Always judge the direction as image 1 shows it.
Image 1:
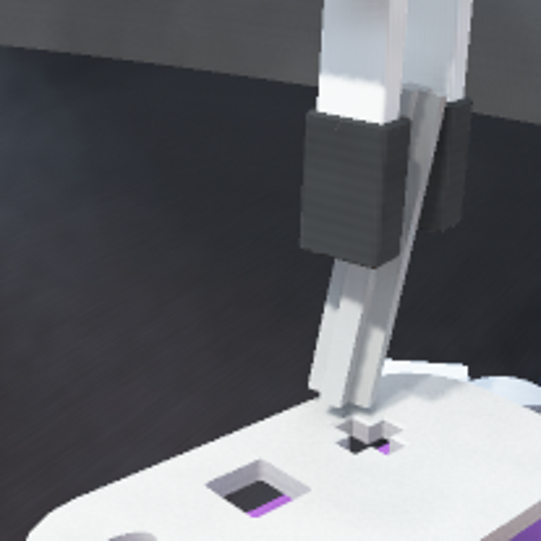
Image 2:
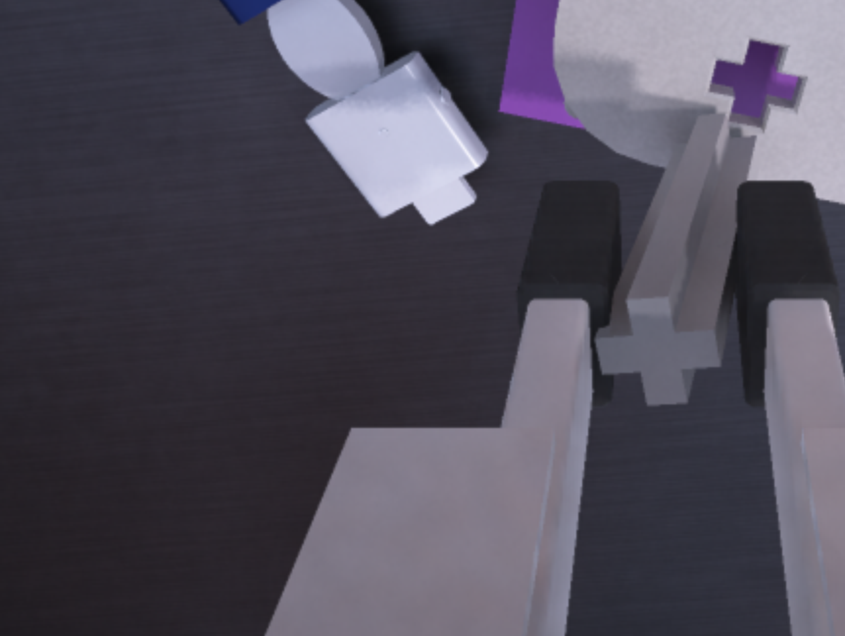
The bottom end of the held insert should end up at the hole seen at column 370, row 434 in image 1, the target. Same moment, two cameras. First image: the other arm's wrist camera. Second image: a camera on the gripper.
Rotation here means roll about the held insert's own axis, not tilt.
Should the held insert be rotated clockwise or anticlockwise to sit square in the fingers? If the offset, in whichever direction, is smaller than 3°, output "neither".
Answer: Clockwise
